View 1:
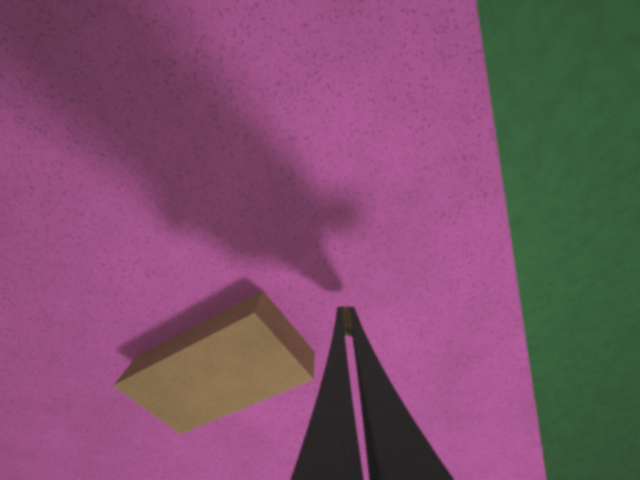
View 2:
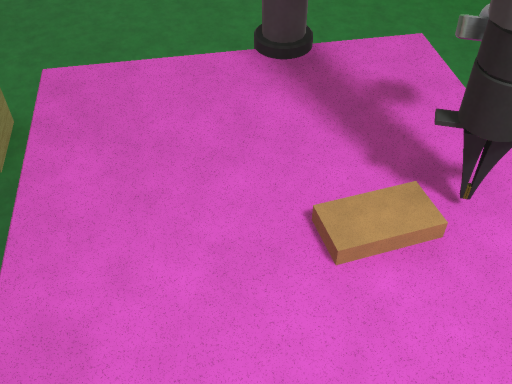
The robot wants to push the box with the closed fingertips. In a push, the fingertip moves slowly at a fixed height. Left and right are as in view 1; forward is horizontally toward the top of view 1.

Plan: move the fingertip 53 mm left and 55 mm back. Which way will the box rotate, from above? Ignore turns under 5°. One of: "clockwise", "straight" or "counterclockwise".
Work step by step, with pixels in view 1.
The push goes from [345, 310] to [264, 373].
In view 1, it goes mostly left.
The center of mass is at [218, 367]. Projected to the push's height, it's at [216, 371].
The push's line passes below the center of mass.
Pushing left, below the center of mass, turns it clockwise.
Answer: clockwise

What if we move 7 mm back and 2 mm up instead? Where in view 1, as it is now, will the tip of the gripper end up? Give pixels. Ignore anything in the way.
[345, 320]

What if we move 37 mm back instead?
[343, 355]

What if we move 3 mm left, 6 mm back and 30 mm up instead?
[344, 358]
